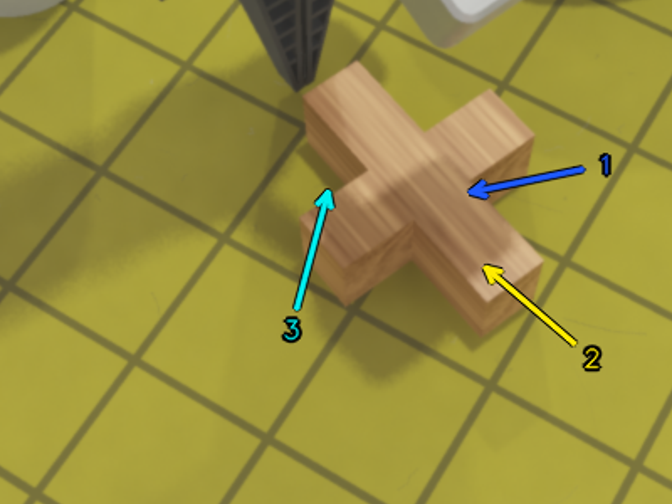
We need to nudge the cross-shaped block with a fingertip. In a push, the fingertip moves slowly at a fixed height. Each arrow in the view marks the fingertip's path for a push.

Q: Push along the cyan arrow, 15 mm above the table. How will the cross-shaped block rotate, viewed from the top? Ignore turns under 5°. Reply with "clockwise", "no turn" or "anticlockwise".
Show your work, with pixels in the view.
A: The push goes from (296, 308) to (328, 192).
In the view, it goes mostly up.
The center of mass is at (418, 197).
The push's line passes left of the center of mass.
Pushing up, left of the center of mass, turns it clockwise.
Answer: clockwise
